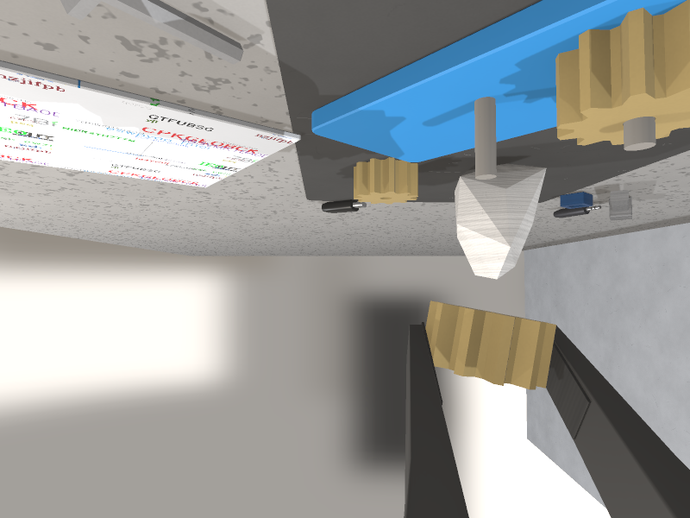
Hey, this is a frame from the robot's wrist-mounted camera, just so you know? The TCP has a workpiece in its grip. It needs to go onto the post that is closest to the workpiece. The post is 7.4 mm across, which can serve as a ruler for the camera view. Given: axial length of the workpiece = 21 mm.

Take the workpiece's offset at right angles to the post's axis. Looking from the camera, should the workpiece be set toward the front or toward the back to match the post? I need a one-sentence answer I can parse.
It should be set toward the back.

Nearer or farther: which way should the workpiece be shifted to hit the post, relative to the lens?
Farther

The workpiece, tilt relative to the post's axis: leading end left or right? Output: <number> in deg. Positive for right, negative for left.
10

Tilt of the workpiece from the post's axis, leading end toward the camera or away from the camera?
away

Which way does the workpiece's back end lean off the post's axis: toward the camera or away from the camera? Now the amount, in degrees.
4 degrees toward
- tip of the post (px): [485, 177]
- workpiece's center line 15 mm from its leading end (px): [483, 354]
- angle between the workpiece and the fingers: 57 degrees
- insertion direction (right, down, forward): [0.00, -1.00, 0.04]
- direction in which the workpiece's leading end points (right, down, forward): [0.18, -0.98, 0.04]
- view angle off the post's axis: 77 degrees

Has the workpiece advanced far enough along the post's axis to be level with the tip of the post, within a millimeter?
no
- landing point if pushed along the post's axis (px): [488, 175]
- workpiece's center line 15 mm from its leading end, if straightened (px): [491, 355]
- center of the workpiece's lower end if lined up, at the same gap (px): [487, 311]
